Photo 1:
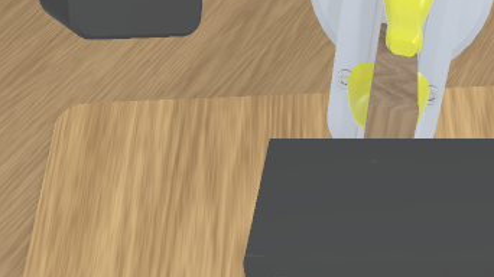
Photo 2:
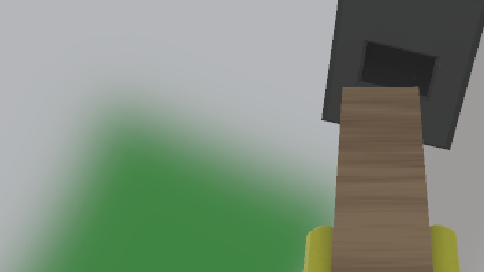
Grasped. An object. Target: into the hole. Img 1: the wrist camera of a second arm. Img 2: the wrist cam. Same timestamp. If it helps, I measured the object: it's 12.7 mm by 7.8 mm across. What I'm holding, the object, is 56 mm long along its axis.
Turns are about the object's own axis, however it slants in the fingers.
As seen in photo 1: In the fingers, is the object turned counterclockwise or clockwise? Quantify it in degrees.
0 deg
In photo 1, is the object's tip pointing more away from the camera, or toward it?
toward
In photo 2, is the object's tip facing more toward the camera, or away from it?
away
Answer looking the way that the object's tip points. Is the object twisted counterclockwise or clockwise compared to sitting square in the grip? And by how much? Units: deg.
0 deg
